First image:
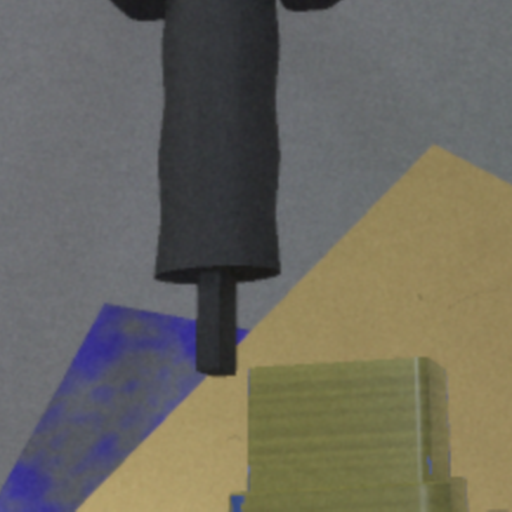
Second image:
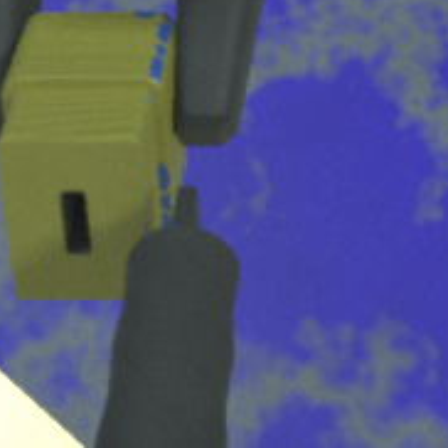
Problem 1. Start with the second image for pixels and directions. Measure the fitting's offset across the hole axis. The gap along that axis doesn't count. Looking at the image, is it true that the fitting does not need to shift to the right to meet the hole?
Yes

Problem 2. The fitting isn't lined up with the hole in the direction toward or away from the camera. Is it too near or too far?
Too near

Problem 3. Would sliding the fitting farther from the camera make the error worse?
No

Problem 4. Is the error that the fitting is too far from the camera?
No
